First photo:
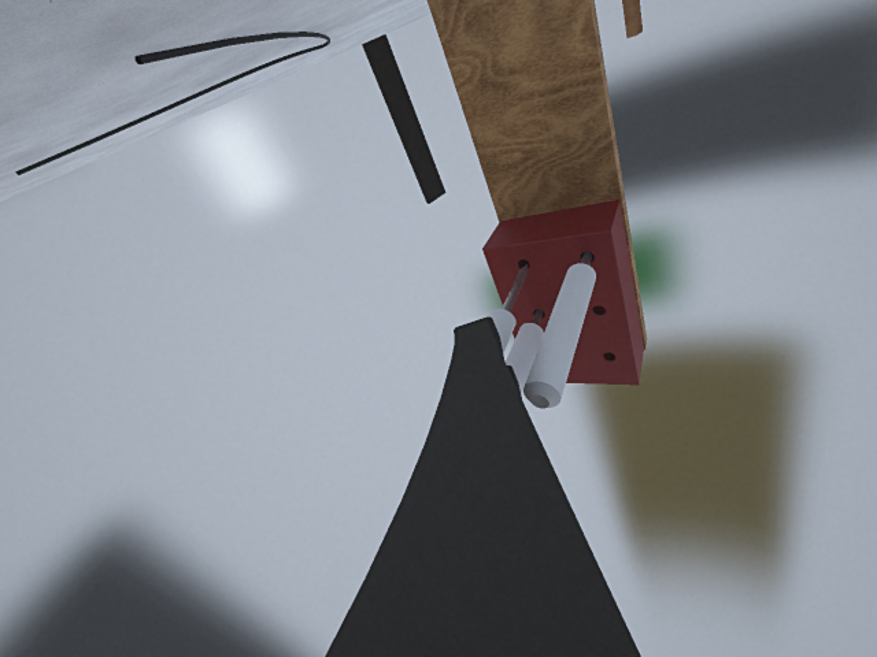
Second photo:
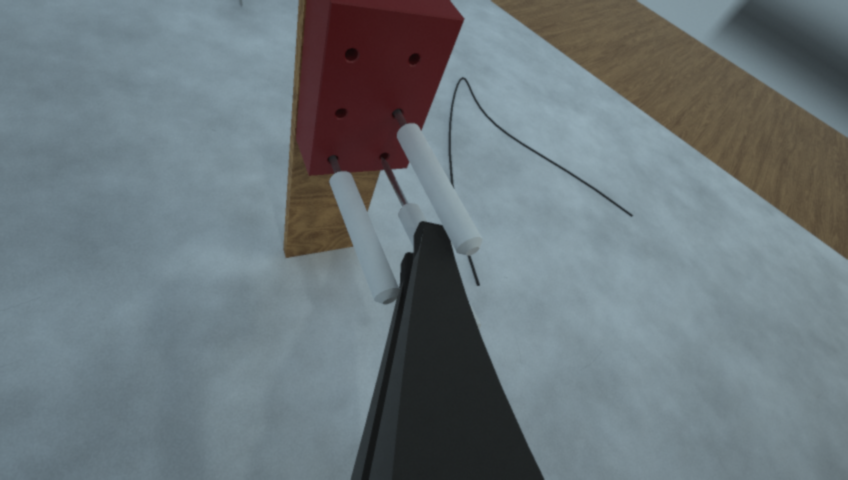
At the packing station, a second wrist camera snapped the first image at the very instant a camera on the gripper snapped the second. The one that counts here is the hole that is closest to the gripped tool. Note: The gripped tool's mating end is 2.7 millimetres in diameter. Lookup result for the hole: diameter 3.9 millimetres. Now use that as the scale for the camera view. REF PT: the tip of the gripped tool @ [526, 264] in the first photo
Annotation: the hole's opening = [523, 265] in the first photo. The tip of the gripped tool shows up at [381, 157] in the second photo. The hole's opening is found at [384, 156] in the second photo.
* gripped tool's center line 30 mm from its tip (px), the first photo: [499, 325]
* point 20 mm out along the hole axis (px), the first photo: [505, 301]
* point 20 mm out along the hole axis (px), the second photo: [403, 195]
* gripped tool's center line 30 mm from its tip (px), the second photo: [411, 216]
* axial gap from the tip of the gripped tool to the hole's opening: 0.2 mm
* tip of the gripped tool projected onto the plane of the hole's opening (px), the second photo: [381, 157]
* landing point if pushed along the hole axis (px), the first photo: [526, 264]
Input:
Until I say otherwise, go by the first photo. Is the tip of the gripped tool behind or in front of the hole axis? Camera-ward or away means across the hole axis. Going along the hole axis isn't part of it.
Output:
in front
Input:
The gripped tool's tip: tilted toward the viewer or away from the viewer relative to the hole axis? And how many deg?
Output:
toward, 1°
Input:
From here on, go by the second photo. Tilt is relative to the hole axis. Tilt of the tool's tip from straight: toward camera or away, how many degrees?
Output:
Away, 2°
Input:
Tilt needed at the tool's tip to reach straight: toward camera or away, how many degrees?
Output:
Toward, 2°
